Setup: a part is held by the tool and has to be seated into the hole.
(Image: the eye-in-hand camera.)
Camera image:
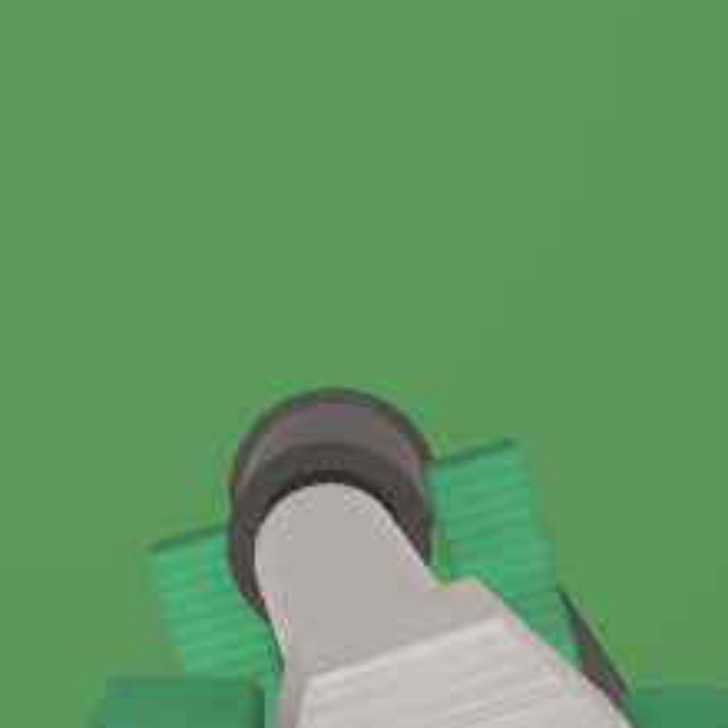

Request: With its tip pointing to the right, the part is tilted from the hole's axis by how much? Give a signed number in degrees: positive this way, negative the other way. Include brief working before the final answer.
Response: Tip at (328, 557)
50 mm back along its center line: (399, 696)
If it were straight, that would be at (315, 698)
The difference has a component of 84.3 px to the right
At about 14.04 px/mm, that's 84.3 / 14.04 = 6.0 mm
Its rear end leans asin(6.0 / 50) = 7° that way, so its tip points to the left
Final answer: -7
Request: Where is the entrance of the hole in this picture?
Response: (329, 543)
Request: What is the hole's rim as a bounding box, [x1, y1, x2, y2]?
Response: [254, 469, 404, 616]
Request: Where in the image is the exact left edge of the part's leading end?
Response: (254, 558)
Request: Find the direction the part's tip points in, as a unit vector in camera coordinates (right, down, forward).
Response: [-0.10, -0.22, 0.97]
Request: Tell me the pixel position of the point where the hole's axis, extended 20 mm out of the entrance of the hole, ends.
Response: (325, 588)
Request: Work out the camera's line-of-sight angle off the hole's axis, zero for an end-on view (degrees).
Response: 11°
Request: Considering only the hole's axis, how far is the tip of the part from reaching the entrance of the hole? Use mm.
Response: Hard to tell when looking along the axis: roughly 0 to 12 mm. A side view would help.
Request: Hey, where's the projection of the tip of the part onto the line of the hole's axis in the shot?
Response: (328, 554)
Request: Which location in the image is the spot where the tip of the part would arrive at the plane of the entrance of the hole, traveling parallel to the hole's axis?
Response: (329, 546)
